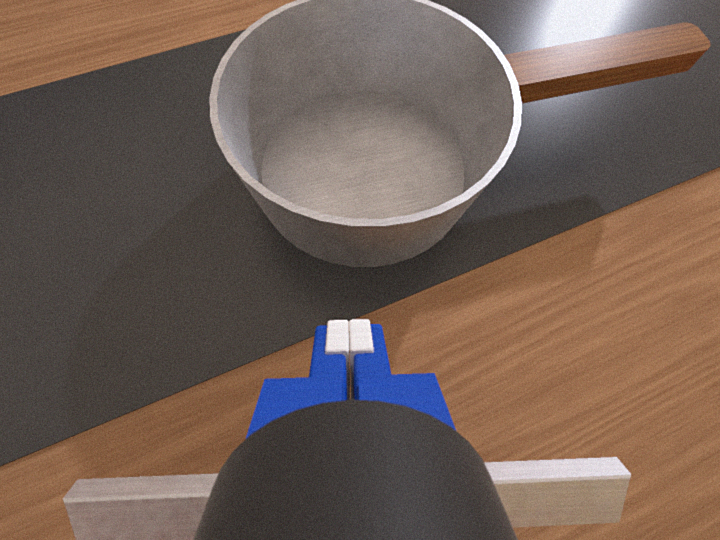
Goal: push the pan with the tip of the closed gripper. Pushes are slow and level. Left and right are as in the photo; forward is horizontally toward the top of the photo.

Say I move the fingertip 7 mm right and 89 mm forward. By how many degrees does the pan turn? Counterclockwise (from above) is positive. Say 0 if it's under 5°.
0
